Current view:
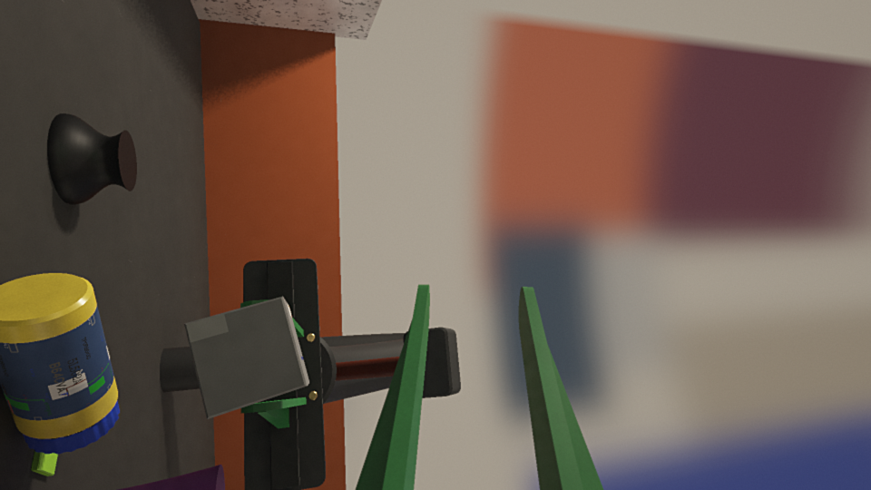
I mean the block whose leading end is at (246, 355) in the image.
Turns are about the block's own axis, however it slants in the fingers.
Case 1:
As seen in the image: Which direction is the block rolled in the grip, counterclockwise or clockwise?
Counterclockwise

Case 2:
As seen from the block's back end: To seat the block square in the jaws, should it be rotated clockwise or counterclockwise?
Counterclockwise
